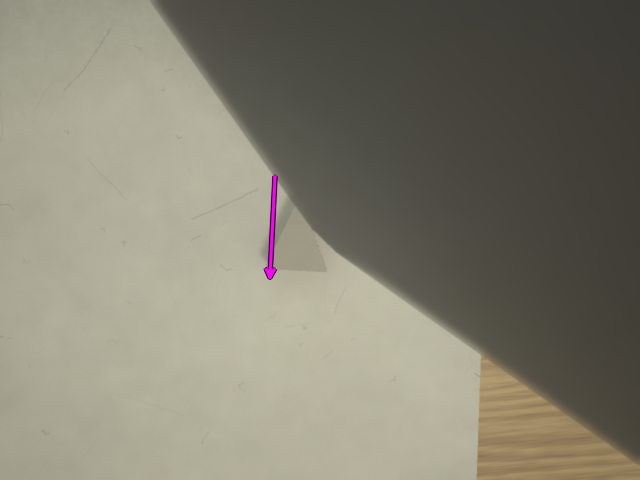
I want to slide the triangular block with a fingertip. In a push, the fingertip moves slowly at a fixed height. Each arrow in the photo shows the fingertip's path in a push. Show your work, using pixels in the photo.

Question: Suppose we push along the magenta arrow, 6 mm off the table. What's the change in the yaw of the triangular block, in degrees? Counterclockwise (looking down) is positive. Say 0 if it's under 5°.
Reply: Center of mass: (298, 245)
Path: (274, 176) to (269, 277)
Looking along the push, its line passes 14 mm right of the center of mass.
Pushing on the right turns it counterclockwise.
Answer: 19
